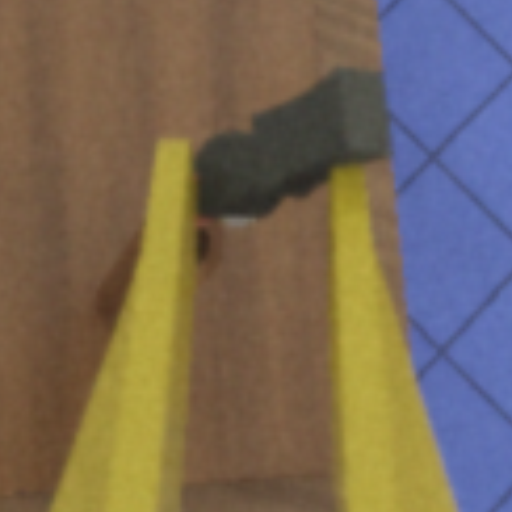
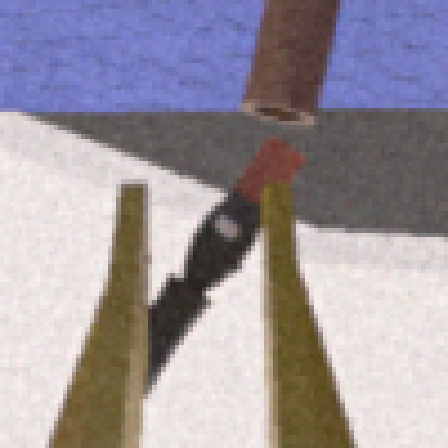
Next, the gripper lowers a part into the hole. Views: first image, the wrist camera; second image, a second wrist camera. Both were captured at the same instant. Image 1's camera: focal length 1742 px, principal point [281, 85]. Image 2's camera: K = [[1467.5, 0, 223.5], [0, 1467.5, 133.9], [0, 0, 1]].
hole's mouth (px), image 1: [182, 241]
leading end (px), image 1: [169, 213]
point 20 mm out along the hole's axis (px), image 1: [218, 198]
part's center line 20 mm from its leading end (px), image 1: [277, 156]
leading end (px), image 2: [287, 147]
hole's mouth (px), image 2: [277, 113]
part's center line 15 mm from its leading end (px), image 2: [216, 251]
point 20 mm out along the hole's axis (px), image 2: [240, 278]
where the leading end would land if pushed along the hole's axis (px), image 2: [293, 121]
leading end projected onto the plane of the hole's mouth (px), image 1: [164, 219]
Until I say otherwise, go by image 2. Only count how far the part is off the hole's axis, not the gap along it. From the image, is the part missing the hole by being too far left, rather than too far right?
No
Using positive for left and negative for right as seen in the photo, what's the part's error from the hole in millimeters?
-2.0 mm
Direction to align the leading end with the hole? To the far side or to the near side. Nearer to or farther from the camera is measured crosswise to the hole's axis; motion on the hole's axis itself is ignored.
near side
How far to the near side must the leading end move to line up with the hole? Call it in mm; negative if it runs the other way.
2.2
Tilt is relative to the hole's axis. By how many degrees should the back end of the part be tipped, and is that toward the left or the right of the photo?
21°, toward the right.
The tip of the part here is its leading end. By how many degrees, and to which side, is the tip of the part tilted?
21° to the right
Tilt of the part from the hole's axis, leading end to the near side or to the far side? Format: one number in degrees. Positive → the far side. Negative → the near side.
-5
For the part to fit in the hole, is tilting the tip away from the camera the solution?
Yes
